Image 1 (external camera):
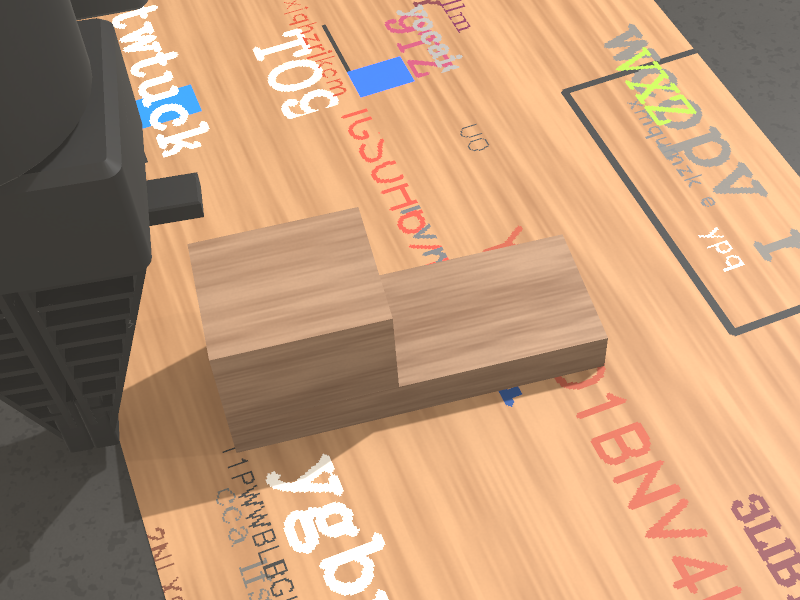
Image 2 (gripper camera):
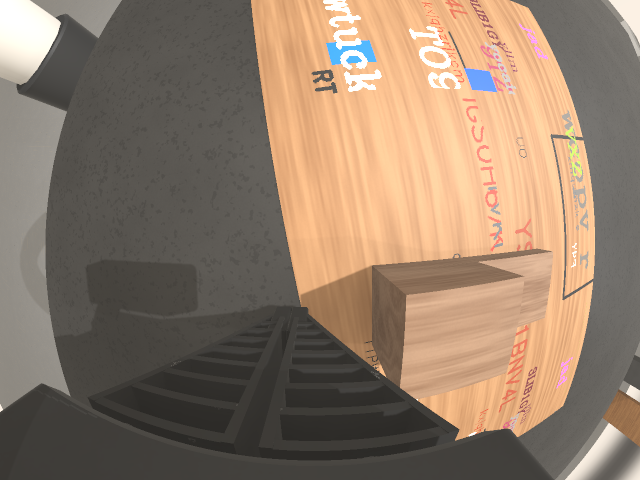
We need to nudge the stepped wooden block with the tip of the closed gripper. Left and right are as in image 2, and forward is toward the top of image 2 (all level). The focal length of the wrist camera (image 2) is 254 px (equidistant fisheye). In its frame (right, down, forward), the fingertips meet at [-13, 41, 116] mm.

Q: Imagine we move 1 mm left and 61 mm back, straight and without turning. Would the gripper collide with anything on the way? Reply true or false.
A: false

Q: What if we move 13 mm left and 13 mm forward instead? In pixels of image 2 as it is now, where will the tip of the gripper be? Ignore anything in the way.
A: [265, 299]

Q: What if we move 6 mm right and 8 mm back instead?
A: [305, 340]
